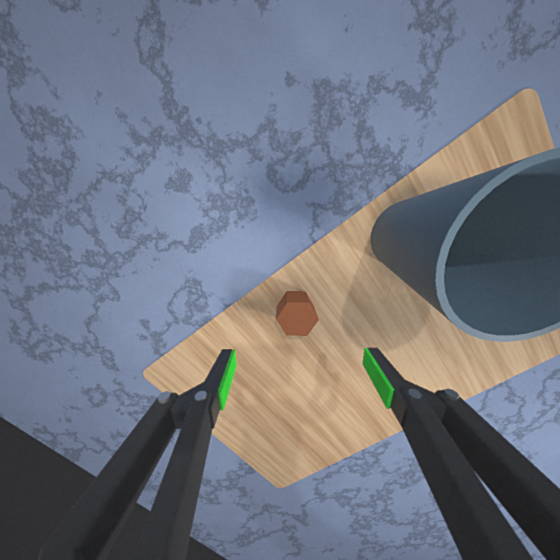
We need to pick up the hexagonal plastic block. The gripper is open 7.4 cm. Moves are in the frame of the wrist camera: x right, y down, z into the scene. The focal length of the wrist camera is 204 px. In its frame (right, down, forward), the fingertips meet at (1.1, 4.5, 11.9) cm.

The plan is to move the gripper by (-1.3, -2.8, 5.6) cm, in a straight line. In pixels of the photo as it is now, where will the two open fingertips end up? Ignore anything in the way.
(235, 300) and (321, 299)

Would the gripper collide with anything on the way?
No
